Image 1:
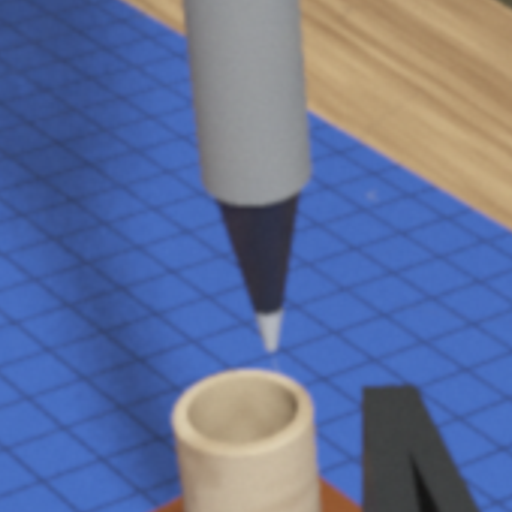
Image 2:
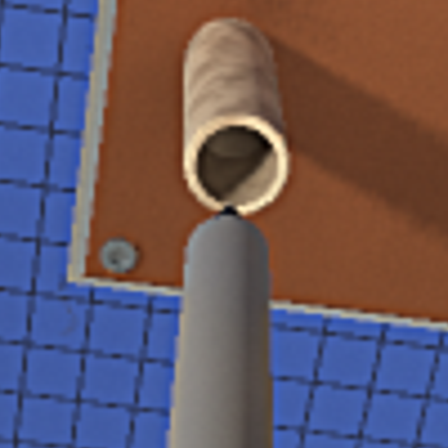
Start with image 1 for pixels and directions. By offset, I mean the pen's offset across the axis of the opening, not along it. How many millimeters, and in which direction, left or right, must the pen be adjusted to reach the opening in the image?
4 mm, left
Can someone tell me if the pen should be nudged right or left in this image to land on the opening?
It should be nudged left.
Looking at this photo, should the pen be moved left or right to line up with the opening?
It should be moved left.
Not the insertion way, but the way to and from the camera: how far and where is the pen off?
2 mm too far from the camera
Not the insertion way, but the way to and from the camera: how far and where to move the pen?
2 mm closer to the camera
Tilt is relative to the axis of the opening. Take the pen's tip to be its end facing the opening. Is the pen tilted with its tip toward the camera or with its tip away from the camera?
It's tilted 2° with its tip away from the camera.
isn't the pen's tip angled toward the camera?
no
